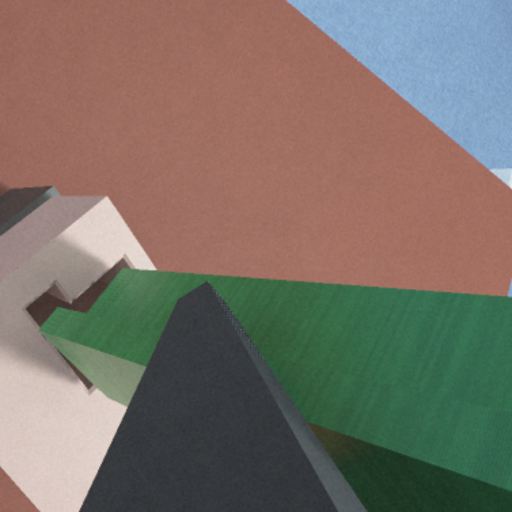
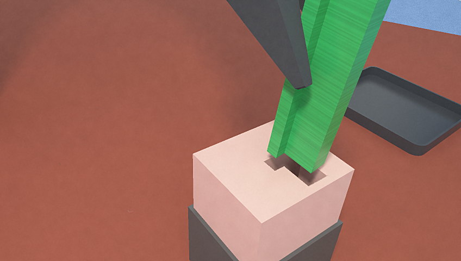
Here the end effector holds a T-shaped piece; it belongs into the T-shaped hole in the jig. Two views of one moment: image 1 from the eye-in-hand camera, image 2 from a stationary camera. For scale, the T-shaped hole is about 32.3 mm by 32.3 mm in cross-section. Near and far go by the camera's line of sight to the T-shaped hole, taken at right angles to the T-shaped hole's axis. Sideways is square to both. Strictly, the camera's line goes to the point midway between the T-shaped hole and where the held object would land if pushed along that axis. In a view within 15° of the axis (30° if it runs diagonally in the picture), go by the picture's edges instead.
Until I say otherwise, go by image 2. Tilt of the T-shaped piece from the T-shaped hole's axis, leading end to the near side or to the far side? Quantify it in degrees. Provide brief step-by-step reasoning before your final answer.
If it were straight, the T-shaped piece would be seen about 51° from end-on
It's seen about 47° from end-on
Its tail end leans 51 - 47 = 4° to the near side, so its leading end points to the far side
Answer: Far side, 4°
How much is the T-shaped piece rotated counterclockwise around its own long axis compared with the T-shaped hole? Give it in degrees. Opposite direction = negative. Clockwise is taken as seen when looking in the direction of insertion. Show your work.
Across its leading end, its midline runs from (282, 142) to (316, 168)
Matched to the T-shaped hole, that would run from (284, 141) to (314, 169)
So it's rolled about 7° counterclockwise
Answer: 7
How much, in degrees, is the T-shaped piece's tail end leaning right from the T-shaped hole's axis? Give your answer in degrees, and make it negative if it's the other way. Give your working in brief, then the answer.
Leading end at (299, 155)
50 mm back along its center line: (320, 91)
If it were straight, that would be at (313, 86)
The difference has a component of 8.3 px right
At about 1.86 px/mm, that's 8.3 / 1.86 = 4.5 mm
Its tail end leans asin(4.5 / 50) = 5° that way, so its leading end points left
Answer: 5
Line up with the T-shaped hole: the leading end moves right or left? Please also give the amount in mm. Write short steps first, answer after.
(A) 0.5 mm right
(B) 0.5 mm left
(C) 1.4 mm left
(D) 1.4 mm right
Leading end at (299, 155), T-shaped hole at (299, 164)
Gap along the axis ≈ 6.9 mm
Pushed straight in, it lands at (297, 163)
Its miss has a component of 2.3 px left
Scale that way ≈ 1.59 px/mm
Offset = 2.3 / 1.59 = 1.4 mm
Answer: D
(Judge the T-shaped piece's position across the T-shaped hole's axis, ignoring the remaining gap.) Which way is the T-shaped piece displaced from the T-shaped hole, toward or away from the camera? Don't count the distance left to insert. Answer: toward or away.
away
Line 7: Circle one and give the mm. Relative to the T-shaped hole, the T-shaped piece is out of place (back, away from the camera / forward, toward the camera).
Back, away from the camera, 1.1 mm
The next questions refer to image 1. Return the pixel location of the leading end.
(105, 322)
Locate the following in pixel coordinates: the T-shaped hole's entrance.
(100, 313)
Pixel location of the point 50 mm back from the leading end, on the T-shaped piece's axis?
(222, 350)
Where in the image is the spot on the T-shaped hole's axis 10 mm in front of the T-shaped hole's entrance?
(114, 319)
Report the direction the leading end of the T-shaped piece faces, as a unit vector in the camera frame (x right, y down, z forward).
[-0.55, 0.09, 0.83]
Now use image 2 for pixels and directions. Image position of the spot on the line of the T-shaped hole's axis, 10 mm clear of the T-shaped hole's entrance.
(301, 152)
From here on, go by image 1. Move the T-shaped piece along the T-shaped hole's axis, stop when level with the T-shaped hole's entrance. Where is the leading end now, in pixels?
(95, 317)
